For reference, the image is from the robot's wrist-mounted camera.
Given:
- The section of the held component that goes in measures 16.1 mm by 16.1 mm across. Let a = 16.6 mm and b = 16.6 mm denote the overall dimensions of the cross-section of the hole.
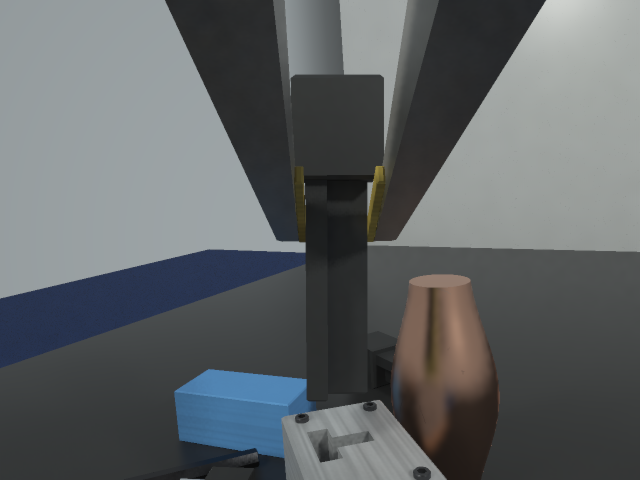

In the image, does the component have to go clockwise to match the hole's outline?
No.

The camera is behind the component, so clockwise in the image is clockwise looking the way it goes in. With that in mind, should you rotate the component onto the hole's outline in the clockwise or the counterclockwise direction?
Rotate it in the counterclockwise direction.
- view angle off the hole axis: 61 degrees

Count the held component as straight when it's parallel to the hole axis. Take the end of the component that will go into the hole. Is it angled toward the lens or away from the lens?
Toward the lens

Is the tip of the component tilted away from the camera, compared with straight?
No
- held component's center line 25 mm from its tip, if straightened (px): (330, 301)
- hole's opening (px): (342, 441)
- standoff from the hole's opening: 14.2 mm

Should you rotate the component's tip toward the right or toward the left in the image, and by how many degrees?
Toward the right, 4°

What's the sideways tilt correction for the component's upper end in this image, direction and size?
Left, 4°
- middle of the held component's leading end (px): (336, 391)
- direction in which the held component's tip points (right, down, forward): [0.01, 1.00, 0.06]
